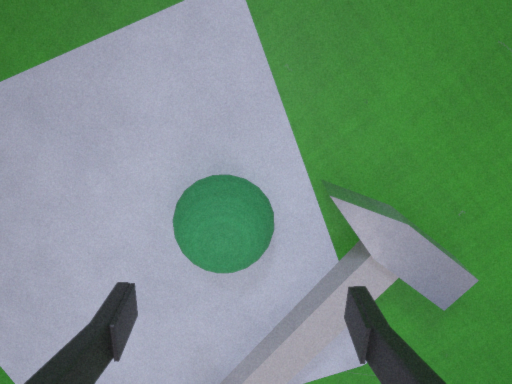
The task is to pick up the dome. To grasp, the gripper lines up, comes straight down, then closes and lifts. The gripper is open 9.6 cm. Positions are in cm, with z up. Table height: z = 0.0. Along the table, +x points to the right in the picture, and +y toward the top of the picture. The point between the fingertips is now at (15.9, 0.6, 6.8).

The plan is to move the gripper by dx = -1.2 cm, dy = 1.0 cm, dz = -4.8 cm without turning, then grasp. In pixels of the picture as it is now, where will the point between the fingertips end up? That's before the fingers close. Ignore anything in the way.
(222, 233)

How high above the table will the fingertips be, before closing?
2.0 cm

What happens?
It slips out of the fingers as they lift.
